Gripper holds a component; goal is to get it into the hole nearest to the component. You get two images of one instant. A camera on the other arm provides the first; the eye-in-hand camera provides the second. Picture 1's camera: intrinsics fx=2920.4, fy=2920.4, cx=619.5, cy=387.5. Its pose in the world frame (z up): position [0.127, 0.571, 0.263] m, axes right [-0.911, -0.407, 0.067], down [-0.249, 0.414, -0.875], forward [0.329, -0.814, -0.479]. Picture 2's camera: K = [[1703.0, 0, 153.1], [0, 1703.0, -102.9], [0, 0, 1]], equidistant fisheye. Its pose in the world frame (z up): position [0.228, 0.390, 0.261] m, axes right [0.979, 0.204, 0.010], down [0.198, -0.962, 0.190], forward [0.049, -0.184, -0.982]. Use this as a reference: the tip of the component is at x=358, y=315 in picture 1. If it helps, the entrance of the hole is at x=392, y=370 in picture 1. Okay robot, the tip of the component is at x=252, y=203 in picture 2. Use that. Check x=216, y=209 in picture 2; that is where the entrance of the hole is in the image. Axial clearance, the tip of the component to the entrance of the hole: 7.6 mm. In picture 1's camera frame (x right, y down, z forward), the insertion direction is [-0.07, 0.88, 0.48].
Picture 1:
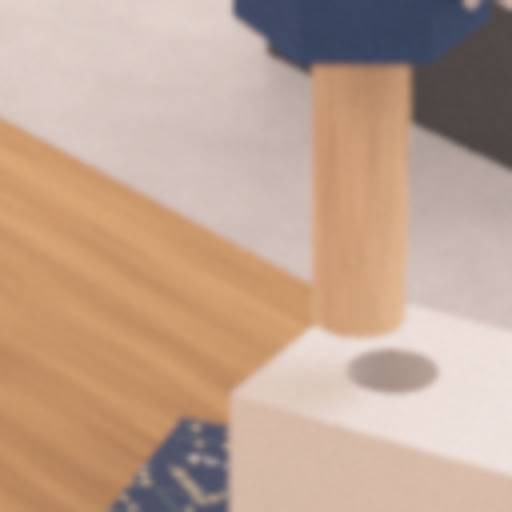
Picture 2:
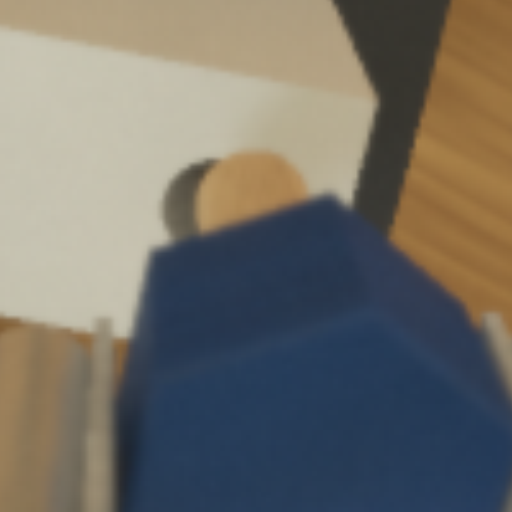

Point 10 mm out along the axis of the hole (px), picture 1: x=395, y=283
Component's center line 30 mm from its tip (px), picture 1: x=361, y=39
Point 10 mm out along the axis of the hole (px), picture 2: x=221, y=254
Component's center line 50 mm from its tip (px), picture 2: x=316, y=490
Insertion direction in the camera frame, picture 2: [-0.01, -0.19, 0.98]
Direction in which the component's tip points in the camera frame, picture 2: [-0.02, -0.15, 0.99]
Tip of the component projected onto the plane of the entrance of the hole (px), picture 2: x=247, y=171
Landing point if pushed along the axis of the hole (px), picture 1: x=357, y=382

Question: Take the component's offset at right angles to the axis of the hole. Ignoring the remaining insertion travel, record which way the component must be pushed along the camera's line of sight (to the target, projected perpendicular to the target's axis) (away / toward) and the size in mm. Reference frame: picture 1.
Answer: Away, 3 mm

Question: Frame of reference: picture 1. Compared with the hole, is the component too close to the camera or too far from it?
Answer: Too close

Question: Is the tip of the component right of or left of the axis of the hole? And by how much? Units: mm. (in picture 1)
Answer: Left, 4 mm

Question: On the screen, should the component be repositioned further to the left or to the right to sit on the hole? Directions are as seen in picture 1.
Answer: It should be repositioned further to the right.
